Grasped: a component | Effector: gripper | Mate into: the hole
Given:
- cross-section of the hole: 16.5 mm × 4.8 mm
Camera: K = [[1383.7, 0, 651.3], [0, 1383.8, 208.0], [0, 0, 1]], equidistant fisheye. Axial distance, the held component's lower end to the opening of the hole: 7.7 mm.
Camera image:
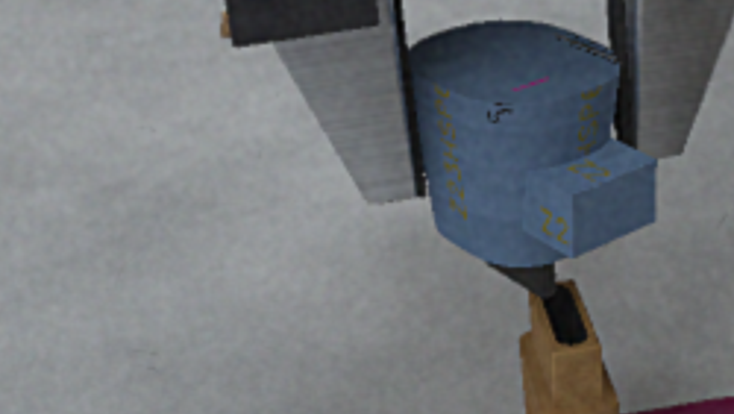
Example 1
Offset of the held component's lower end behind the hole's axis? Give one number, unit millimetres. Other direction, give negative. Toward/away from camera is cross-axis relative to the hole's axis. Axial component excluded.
-2
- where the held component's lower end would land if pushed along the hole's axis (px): (523, 323)
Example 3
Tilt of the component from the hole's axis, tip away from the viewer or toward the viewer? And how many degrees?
toward, 0.2°
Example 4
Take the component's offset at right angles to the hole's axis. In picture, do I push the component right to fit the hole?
Yes
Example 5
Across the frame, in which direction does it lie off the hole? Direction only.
left
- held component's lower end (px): (519, 277)
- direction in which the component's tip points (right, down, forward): [-0.01, 0.88, 0.48]
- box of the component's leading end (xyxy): [482, 255, 557, 299]
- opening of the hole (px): (563, 314)
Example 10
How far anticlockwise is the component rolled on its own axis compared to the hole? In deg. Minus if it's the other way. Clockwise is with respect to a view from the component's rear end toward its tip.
+28.9
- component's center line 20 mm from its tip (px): (514, 148)
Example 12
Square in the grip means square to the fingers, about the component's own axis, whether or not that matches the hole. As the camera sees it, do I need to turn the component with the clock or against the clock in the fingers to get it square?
with
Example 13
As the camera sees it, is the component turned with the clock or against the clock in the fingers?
against
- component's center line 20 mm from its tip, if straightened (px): (509, 148)
